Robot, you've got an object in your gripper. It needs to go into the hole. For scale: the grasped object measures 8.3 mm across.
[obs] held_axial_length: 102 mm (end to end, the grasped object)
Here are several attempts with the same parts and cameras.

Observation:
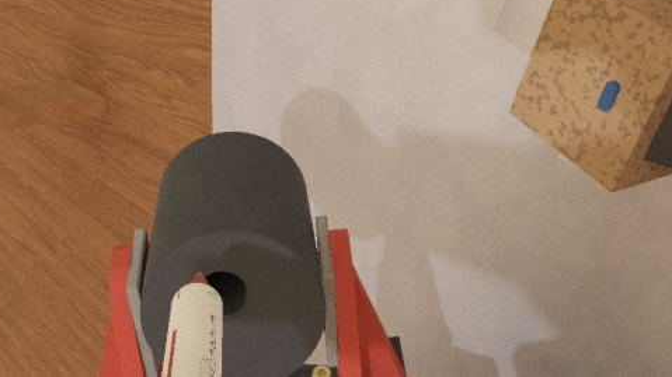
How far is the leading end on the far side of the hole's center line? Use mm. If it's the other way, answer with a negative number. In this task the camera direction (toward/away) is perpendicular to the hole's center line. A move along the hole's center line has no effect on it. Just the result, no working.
-13
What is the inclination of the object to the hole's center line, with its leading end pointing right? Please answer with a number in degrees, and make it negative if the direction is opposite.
0
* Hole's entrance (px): [221, 296]

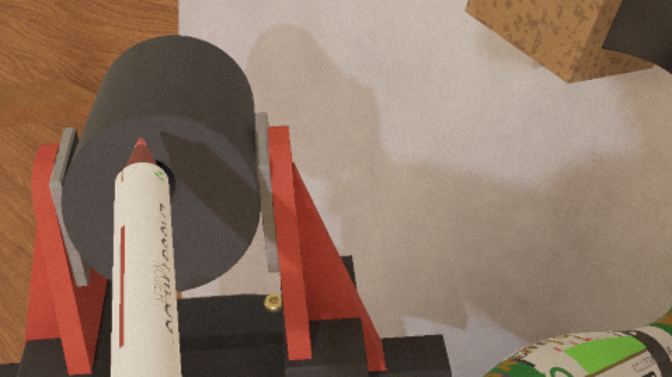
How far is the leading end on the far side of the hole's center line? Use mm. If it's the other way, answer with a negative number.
-13
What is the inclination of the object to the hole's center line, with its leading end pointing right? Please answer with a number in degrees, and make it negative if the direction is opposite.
-8
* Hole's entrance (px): [148, 186]

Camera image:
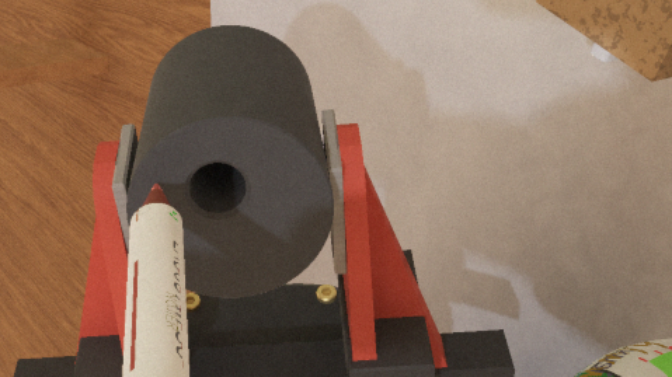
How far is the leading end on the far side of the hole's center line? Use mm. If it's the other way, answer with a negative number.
0
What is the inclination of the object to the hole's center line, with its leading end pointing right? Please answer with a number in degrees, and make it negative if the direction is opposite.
-5
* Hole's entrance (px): [217, 190]

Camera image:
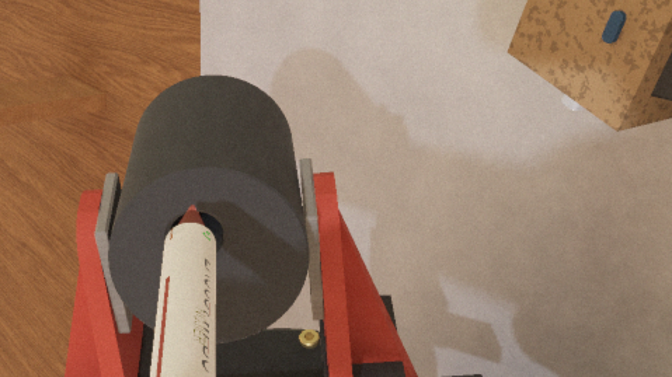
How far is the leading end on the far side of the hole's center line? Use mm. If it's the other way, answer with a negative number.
-8
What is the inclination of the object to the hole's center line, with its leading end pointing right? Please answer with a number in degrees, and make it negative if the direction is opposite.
-1
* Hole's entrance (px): [196, 238]

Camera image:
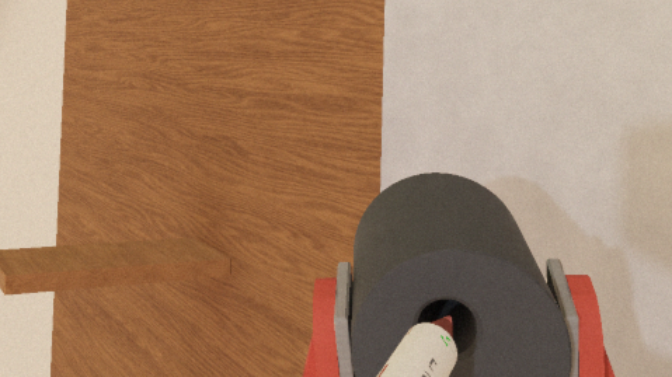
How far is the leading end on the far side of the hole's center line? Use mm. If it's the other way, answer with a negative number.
-2
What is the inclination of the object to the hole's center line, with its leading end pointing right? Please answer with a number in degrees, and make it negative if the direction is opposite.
18
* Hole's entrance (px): [447, 329]

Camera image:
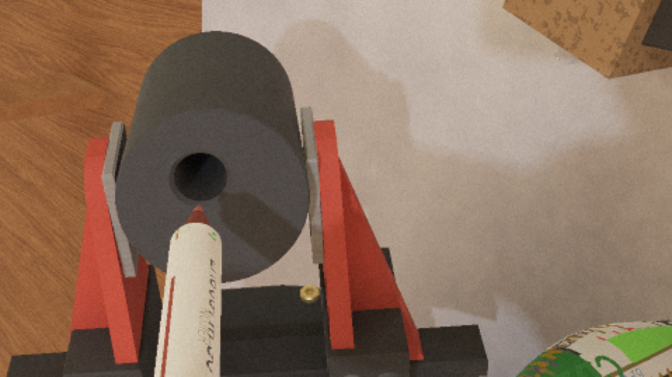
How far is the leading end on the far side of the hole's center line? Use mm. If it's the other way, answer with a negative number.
0
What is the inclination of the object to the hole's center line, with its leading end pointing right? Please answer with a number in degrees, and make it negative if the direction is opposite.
0
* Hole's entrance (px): [200, 179]

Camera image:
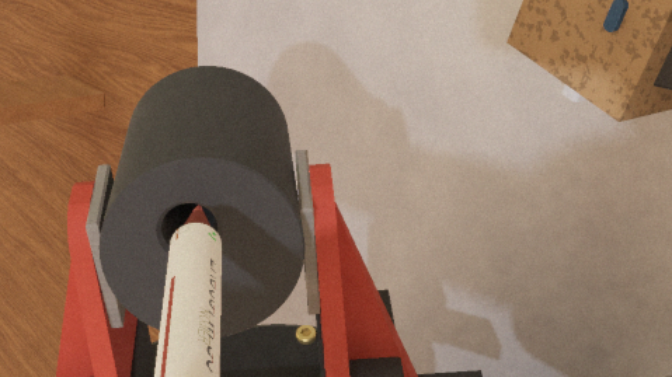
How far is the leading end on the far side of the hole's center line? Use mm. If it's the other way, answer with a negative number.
-5
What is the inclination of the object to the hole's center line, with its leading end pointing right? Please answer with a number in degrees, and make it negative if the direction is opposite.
0
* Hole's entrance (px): [189, 230]

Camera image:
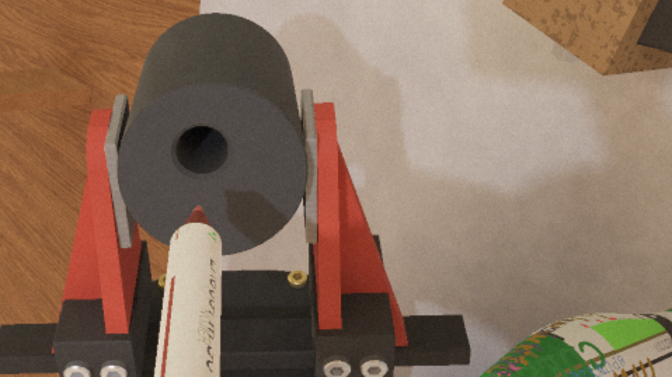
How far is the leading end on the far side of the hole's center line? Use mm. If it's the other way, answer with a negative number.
3
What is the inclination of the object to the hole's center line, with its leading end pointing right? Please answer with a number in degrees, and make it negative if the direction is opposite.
0
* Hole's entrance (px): [201, 152]
